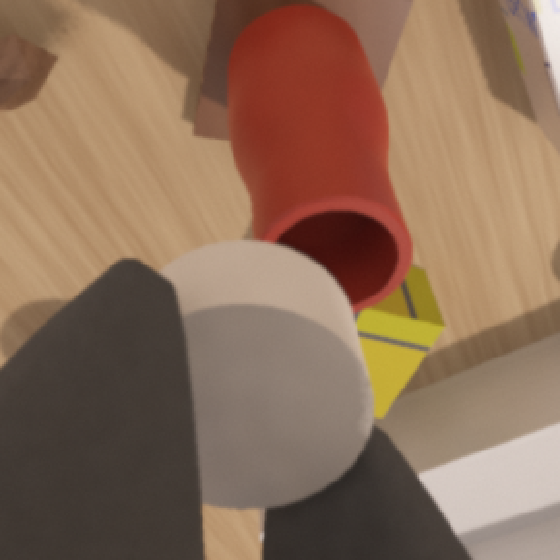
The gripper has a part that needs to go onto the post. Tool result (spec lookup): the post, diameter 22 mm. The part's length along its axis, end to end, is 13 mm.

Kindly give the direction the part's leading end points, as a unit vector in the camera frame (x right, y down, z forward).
[0.02, -0.42, 0.91]

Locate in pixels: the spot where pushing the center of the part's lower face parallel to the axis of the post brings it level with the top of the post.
[240, 253]

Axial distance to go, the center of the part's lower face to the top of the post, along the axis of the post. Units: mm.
15.8 mm

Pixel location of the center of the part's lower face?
[242, 338]

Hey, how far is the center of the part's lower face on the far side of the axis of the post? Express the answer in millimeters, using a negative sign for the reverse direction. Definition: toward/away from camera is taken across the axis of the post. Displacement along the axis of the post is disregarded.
-3.5

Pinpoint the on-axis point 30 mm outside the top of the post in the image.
[370, 451]

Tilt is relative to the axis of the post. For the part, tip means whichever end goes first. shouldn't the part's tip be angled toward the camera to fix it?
yes

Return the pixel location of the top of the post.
[333, 262]

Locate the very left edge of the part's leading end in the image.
[133, 349]

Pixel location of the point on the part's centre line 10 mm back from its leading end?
[242, 394]
